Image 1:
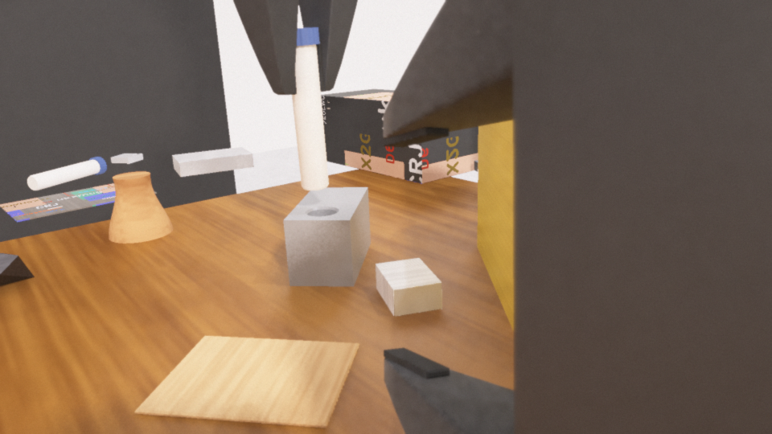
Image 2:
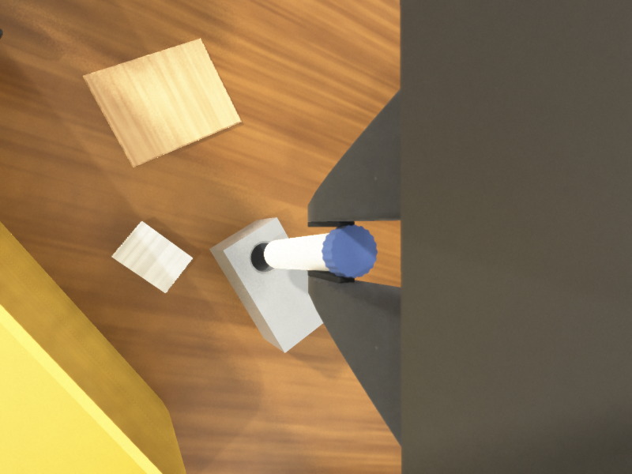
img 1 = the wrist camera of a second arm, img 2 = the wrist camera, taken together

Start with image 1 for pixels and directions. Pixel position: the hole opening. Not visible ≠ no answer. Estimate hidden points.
x=322, y=211
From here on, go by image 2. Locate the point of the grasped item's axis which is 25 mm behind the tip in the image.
x=300, y=253
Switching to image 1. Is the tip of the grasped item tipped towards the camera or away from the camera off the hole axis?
Away
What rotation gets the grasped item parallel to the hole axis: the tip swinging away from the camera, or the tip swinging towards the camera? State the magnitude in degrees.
3° towards
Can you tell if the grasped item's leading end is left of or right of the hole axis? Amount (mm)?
2.0 mm left
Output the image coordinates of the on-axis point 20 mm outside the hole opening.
x=318, y=165
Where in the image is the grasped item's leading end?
x=315, y=186
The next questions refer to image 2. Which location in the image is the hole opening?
x=265, y=257
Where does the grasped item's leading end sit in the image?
x=276, y=254
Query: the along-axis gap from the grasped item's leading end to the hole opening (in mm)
11.0
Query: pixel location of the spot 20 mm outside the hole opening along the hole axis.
x=282, y=259
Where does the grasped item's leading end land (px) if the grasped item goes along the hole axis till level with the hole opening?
x=268, y=253
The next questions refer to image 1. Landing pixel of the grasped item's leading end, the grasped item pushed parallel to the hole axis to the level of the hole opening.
x=317, y=212
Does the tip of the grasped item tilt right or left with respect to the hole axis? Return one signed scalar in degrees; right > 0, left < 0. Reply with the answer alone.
1
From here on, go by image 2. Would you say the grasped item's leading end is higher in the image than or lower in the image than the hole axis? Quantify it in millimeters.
1.9 mm higher
